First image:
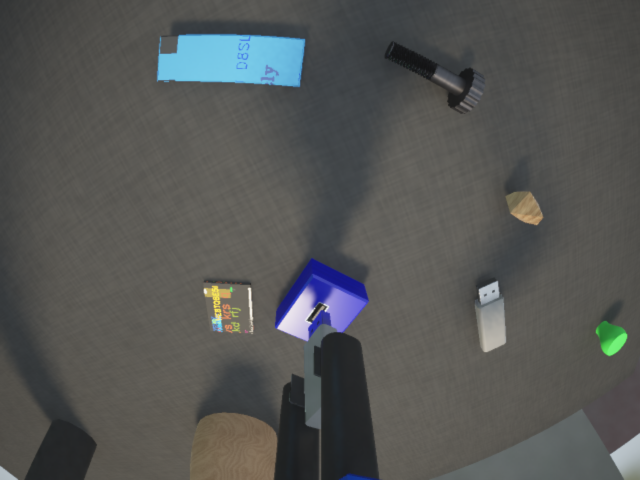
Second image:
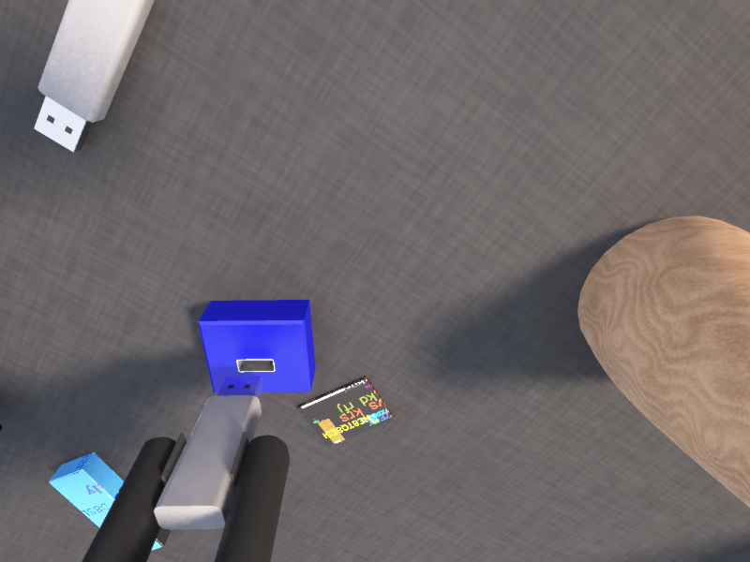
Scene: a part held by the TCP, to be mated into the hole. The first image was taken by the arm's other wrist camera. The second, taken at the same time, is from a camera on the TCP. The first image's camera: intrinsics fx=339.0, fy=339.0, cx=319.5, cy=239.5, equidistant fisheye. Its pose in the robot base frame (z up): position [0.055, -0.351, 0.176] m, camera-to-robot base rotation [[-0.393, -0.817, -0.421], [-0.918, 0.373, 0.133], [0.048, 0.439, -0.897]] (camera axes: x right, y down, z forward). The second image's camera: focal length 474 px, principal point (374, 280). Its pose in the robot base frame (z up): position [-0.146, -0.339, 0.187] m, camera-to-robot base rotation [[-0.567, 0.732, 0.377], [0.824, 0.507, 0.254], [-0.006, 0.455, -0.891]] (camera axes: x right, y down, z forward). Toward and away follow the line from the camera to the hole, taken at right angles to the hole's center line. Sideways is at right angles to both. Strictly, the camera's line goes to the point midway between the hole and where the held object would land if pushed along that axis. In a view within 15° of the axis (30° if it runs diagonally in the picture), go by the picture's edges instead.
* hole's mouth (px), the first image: (316, 313)
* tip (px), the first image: (318, 320)
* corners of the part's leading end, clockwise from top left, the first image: (321, 309), (330, 313), (316, 331), (307, 327)
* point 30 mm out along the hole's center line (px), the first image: (319, 360)
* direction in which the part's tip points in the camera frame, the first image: [-0.05, -0.43, 0.90]
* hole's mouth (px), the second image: (255, 365)
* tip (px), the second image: (244, 380)
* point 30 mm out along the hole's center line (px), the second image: (232, 428)
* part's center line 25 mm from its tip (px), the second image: (222, 436)
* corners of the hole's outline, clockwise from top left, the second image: (237, 360), (272, 359), (274, 371), (239, 371)
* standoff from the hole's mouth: 0.8 cm
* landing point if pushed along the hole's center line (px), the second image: (250, 366)
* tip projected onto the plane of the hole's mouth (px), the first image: (318, 310)
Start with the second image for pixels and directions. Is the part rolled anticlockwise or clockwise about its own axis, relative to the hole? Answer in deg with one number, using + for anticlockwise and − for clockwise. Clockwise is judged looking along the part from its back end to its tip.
+1
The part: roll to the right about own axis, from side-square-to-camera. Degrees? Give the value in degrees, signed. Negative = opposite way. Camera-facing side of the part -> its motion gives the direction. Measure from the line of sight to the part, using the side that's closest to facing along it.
-26
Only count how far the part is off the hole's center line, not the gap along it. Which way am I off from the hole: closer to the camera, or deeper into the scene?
Deeper into the scene.
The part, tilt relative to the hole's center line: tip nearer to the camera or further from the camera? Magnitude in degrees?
0°
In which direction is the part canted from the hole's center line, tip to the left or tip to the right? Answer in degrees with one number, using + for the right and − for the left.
0
